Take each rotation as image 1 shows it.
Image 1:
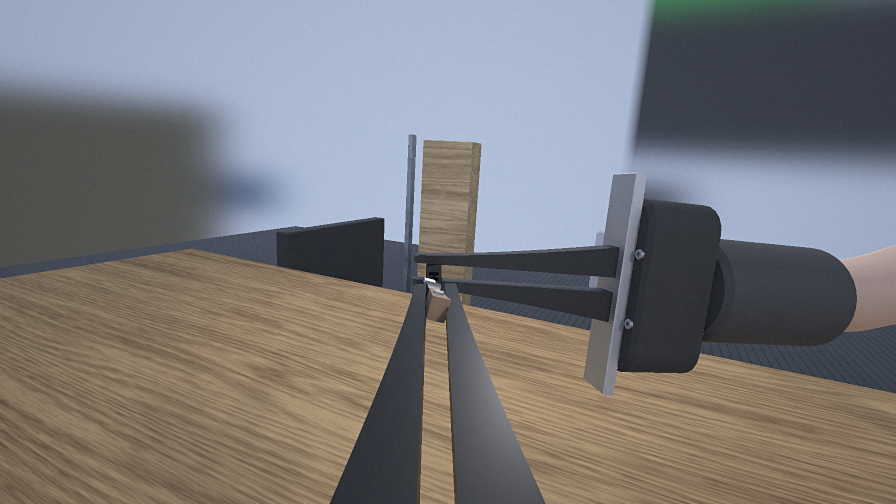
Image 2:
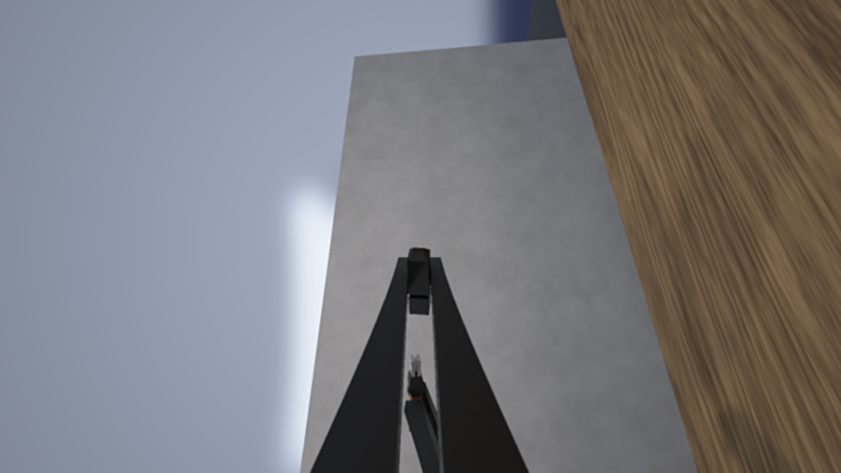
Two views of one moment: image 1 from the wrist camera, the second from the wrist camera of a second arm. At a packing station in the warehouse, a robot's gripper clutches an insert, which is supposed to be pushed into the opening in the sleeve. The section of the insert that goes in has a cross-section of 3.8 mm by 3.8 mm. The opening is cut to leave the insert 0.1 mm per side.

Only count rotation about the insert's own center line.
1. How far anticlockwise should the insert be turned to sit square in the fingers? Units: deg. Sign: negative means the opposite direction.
16
